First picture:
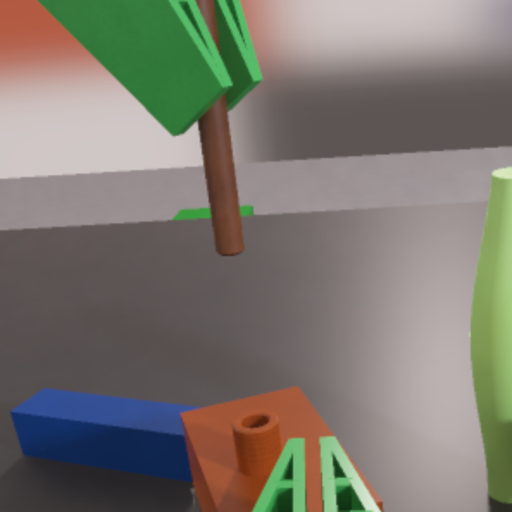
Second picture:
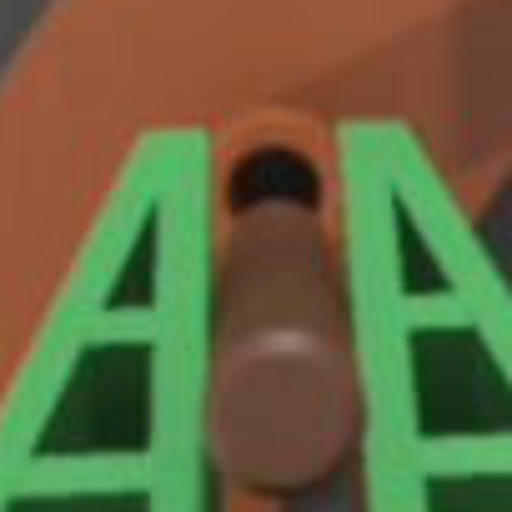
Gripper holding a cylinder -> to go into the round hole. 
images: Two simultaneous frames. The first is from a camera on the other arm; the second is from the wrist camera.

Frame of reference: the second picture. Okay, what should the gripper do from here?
It's lined up and straight, so push it straight in.

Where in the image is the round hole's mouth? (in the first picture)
(254, 420)

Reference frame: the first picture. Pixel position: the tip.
(230, 252)

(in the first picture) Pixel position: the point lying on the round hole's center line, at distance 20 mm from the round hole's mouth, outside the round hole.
(243, 340)

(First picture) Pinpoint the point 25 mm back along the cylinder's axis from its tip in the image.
(214, 127)

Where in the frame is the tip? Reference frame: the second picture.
(277, 254)

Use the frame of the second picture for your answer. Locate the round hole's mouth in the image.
(275, 194)

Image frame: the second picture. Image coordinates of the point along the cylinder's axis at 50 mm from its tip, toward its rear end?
(282, 368)

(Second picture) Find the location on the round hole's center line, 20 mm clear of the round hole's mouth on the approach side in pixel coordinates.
(276, 220)

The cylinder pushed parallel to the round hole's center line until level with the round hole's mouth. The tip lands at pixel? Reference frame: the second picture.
(274, 197)

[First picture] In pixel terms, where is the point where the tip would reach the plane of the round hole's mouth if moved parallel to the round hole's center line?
(254, 419)
